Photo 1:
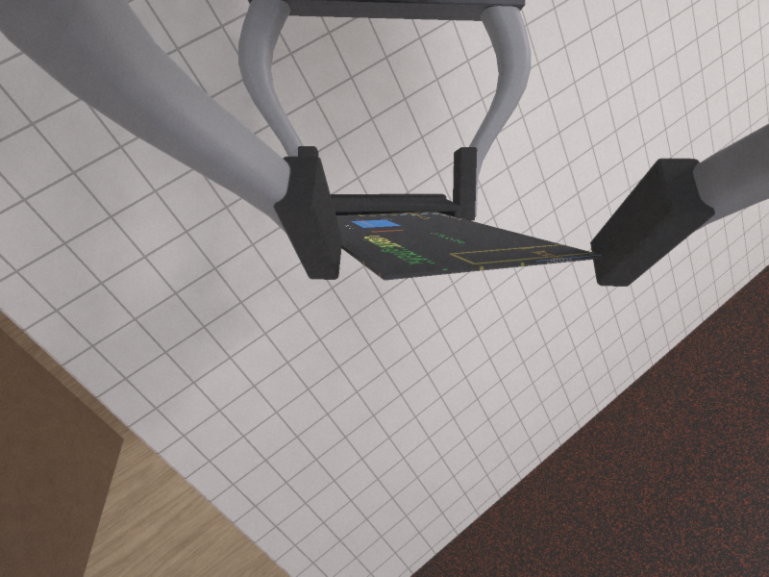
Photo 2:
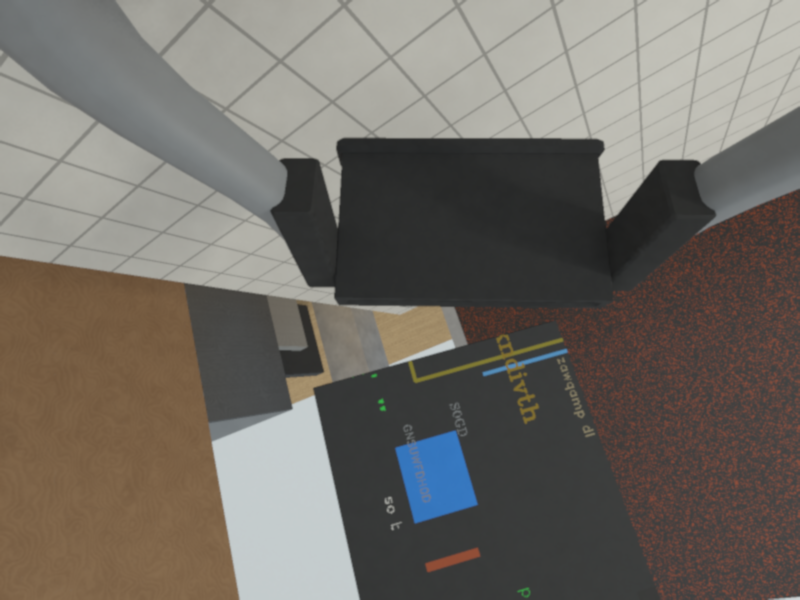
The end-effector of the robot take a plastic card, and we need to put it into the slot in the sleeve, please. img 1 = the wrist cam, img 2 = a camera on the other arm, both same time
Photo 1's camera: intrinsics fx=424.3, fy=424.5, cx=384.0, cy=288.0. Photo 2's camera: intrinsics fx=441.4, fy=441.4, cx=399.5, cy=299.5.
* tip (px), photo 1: (372, 215)
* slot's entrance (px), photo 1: (390, 214)
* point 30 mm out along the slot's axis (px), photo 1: (397, 226)
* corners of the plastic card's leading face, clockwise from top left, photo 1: (306, 216), (431, 211), (431, 213), (306, 219)
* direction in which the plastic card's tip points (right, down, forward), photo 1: [-0.35, -0.28, 0.89]
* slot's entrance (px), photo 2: (470, 303)
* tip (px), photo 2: (435, 353)
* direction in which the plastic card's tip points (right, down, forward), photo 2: [-0.27, -0.93, 0.25]
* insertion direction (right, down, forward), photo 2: [0.02, -0.97, 0.25]
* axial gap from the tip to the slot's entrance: 12 mm
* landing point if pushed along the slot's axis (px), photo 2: (435, 301)
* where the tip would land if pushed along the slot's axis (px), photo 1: (371, 211)

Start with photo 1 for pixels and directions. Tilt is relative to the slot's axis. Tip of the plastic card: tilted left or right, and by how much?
Left by 16°

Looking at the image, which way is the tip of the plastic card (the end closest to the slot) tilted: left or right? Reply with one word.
left

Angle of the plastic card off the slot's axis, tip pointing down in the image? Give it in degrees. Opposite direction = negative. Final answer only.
0

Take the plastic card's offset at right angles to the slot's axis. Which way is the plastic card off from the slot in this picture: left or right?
left

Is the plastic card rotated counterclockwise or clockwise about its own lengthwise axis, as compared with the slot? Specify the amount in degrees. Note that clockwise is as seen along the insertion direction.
0 degrees

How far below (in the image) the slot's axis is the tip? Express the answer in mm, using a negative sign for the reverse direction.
-1

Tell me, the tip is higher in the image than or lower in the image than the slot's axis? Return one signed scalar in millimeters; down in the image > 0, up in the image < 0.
-1
